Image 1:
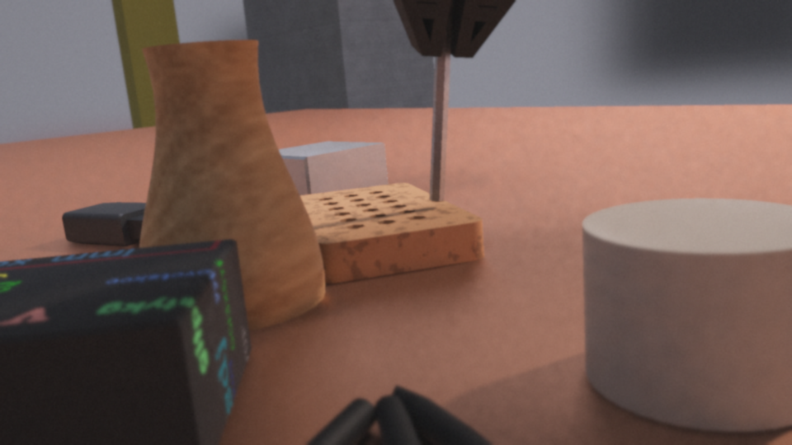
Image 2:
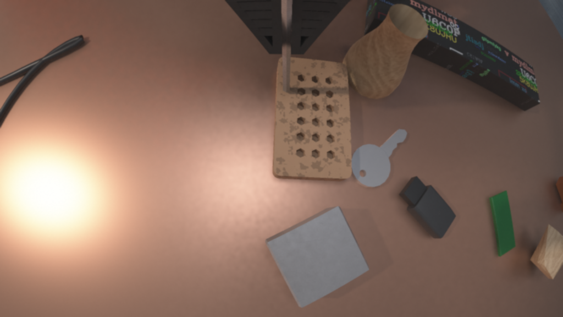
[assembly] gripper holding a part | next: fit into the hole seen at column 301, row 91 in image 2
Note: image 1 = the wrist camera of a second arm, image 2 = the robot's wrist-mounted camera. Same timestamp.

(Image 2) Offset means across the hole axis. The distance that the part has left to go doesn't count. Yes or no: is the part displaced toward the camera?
Yes
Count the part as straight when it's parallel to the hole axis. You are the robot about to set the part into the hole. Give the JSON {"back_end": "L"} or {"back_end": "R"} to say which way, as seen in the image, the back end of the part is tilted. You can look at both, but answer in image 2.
{"back_end": "L"}
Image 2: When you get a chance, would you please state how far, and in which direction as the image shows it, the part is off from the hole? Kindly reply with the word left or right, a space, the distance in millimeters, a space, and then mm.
left 8.0 mm
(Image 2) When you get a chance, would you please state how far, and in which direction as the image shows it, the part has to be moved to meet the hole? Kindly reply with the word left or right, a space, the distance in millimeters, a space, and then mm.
right 8.0 mm
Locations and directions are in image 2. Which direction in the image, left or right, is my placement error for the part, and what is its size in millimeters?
Left, 8.0 mm
